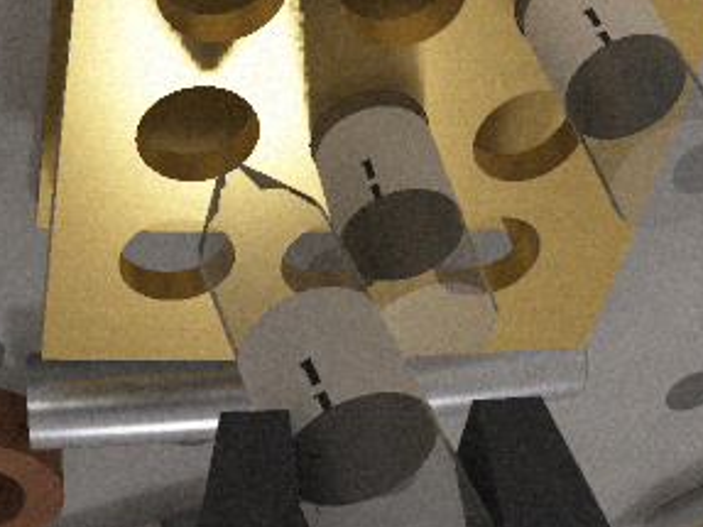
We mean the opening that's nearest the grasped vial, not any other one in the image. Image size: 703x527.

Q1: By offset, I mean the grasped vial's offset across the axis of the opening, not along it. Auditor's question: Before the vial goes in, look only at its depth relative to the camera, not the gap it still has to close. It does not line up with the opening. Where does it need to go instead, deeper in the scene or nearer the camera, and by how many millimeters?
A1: Deeper in the scene, 2 mm
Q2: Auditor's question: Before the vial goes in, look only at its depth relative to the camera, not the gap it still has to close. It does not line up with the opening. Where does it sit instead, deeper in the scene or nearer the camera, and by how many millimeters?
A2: Nearer the camera, 2 mm
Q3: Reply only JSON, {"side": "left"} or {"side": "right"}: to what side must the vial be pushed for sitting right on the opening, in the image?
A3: {"side": "left"}
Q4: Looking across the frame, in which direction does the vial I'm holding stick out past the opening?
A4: To the right.
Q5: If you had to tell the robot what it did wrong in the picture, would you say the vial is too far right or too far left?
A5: I'd say it's too far right.
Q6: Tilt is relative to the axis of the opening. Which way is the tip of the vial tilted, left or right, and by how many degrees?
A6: Left, 8 degrees
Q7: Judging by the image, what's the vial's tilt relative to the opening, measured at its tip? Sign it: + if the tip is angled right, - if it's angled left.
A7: -8°
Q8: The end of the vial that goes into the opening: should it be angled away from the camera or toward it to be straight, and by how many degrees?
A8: Toward the camera, 5°
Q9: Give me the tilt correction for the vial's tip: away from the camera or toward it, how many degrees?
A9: Toward the camera, 5°
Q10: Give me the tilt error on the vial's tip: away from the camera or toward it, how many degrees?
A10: Away from the camera, 5°
